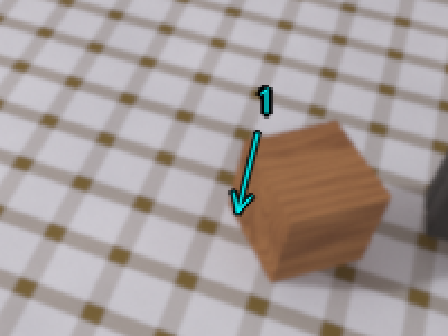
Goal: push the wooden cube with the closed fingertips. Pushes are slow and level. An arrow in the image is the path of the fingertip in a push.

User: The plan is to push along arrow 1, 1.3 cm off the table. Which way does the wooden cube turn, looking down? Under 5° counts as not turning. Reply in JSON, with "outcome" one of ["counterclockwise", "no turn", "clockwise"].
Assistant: {"outcome": "counterclockwise"}
